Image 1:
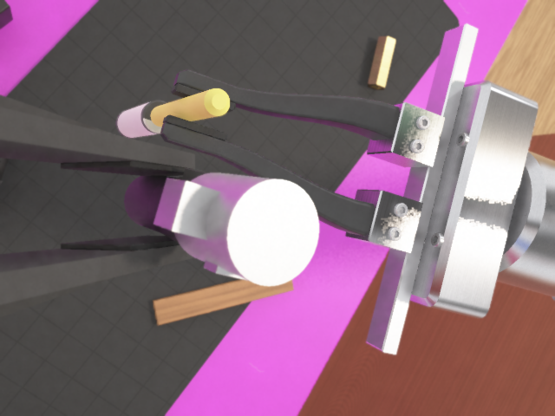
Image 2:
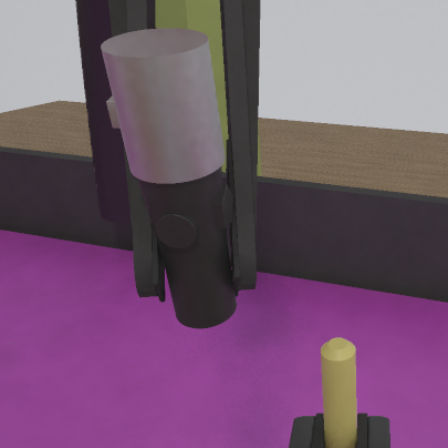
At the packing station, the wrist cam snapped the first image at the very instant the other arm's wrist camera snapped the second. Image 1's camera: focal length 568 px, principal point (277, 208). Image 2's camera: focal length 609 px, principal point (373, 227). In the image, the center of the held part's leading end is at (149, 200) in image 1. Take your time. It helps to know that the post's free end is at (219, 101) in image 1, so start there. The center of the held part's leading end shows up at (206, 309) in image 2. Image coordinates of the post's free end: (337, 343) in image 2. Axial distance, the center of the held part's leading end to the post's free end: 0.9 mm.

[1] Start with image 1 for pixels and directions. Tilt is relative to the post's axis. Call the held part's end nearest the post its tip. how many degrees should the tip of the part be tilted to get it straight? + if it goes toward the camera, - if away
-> -6°

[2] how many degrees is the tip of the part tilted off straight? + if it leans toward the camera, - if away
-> +6°

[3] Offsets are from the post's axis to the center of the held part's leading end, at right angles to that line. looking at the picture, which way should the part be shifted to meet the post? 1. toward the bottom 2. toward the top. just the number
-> 2

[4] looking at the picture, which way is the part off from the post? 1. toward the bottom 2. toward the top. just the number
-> 1

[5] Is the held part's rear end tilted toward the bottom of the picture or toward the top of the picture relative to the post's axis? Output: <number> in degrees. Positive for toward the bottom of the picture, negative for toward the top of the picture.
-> 2

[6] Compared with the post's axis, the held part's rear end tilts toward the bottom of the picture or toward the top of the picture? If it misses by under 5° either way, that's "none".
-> none

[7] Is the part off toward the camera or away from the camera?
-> toward the camera

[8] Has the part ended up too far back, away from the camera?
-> No
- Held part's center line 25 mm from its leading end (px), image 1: (192, 211)
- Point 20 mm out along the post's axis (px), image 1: (251, 93)
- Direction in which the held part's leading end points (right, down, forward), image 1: [-0.53, -0.10, 0.84]
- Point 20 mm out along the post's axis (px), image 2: (334, 255)
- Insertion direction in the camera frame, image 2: [0.00, 0.89, 0.45]
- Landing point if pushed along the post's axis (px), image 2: (207, 313)
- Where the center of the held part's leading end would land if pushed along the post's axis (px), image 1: (148, 200)
